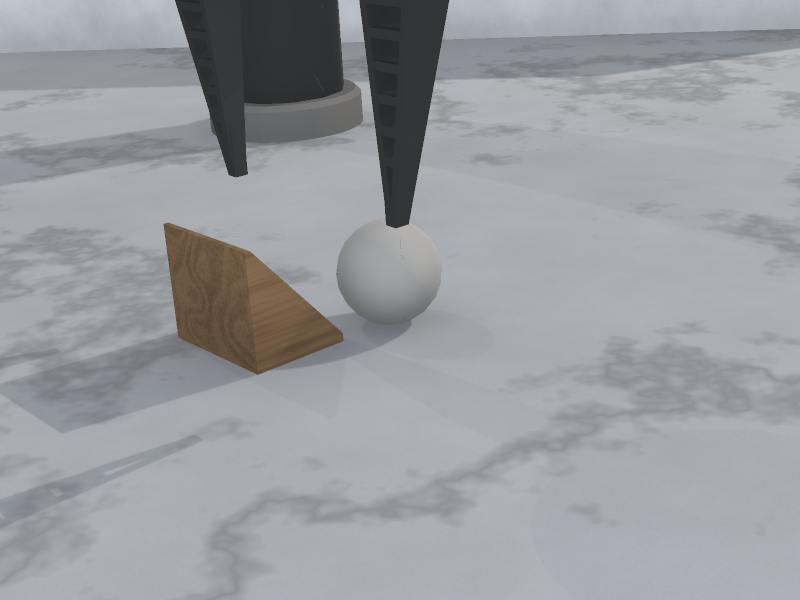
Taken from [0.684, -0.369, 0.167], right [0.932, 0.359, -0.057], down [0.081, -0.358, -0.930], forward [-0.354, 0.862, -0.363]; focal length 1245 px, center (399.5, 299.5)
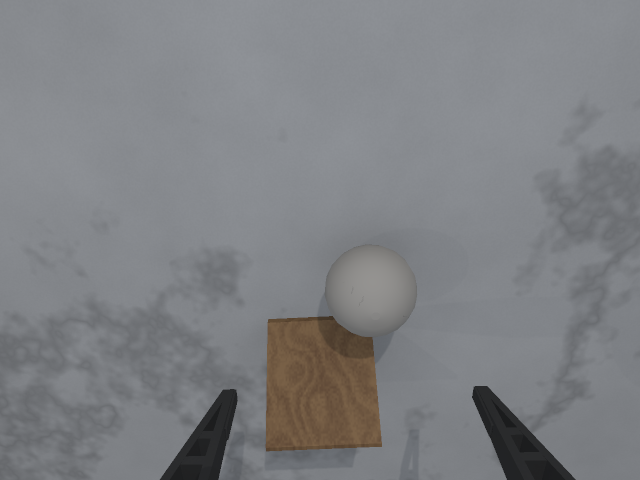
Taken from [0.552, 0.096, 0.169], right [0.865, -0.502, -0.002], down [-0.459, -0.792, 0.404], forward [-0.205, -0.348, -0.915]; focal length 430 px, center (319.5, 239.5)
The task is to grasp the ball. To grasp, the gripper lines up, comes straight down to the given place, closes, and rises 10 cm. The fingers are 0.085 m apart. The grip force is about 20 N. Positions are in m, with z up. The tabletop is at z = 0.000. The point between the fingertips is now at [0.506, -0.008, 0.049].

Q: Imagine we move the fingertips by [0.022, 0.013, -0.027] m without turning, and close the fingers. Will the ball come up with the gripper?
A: Yes.
